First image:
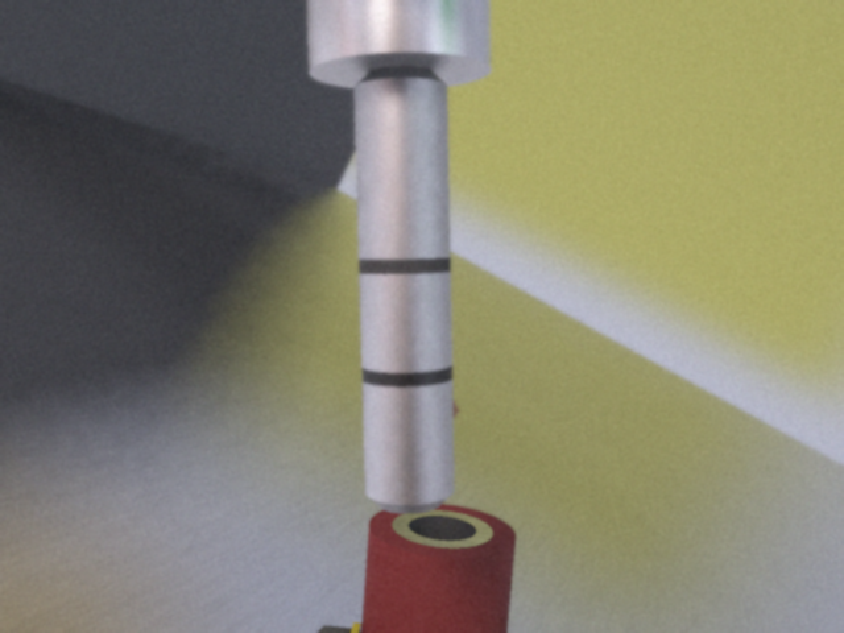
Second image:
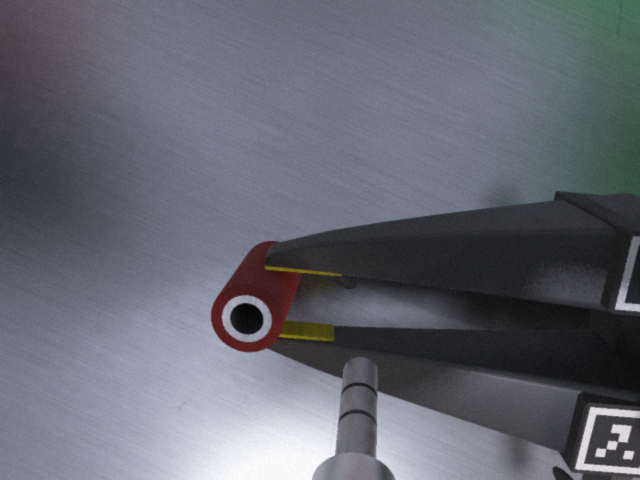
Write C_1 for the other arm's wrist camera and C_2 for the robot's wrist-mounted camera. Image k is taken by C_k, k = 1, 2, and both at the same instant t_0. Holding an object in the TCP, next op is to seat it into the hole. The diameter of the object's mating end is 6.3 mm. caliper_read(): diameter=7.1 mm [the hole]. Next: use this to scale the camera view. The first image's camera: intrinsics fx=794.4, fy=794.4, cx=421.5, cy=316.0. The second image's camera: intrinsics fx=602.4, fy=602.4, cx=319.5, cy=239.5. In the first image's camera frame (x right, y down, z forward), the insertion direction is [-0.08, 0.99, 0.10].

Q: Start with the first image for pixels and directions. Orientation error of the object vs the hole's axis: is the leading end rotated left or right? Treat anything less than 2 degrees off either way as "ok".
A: Right
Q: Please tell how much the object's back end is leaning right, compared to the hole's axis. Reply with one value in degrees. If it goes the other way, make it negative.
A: -6
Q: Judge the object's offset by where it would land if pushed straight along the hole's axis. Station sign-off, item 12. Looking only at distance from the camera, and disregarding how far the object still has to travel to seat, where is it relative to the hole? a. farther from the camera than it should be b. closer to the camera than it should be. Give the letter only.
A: b
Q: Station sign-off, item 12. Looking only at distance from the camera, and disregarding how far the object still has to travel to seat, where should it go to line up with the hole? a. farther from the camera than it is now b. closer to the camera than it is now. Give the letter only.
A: a
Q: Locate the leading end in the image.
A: x=410, y=503
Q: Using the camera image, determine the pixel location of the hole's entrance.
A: x=442, y=528
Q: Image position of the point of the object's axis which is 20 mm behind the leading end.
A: x=403, y=221
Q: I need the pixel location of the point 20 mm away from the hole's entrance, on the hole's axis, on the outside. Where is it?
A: x=458, y=335
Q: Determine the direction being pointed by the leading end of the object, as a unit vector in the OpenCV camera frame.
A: [0.02, 1.00, 0.10]
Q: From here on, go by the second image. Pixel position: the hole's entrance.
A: x=246, y=318
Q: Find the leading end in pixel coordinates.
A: x=360, y=368
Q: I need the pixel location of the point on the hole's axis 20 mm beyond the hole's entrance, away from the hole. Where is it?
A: x=223, y=364
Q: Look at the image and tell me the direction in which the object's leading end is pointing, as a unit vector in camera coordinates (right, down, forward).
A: [0.10, -0.36, 0.93]
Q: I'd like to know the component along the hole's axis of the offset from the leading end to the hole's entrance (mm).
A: 11 mm
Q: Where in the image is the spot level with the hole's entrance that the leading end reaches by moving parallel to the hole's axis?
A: x=362, y=344
